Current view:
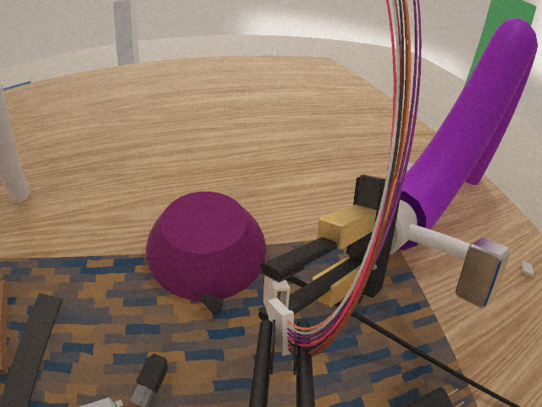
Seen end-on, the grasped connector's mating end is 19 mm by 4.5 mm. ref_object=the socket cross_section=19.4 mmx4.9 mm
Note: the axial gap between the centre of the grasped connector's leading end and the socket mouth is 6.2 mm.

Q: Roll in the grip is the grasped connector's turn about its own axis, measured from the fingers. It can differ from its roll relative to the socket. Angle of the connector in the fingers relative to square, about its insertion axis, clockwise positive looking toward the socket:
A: -3°

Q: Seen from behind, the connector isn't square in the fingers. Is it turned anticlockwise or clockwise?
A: anticlockwise

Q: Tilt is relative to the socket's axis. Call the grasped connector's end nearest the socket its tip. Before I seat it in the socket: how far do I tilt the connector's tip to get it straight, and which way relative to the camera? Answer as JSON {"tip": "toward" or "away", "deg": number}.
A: {"tip": "toward", "deg": 5}

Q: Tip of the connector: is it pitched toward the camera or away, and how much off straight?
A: Away, 5°

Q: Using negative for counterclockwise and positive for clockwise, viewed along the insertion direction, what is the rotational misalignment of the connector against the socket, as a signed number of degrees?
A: -3°

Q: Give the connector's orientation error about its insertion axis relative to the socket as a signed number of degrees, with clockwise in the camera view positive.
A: -3°

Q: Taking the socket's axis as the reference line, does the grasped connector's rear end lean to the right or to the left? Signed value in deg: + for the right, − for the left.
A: 12

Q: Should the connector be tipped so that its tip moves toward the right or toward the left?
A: Its tip should move toward the right.

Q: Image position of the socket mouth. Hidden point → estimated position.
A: (280, 308)

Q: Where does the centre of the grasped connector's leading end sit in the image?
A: (273, 317)

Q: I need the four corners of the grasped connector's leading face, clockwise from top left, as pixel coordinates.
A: (267, 299), (277, 297), (278, 333), (269, 335)

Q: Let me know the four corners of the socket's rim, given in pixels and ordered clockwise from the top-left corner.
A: (276, 291), (287, 290), (284, 323), (274, 324)

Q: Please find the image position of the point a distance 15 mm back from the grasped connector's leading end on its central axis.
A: (286, 333)

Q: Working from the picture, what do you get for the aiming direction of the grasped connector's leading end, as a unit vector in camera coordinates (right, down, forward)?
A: [-0.37, -0.13, 0.92]

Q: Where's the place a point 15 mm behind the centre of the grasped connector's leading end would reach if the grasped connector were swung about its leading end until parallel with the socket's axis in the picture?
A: (280, 338)

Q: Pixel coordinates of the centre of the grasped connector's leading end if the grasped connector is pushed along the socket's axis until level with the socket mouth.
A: (270, 309)

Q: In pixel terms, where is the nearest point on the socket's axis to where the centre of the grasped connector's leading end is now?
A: (283, 315)
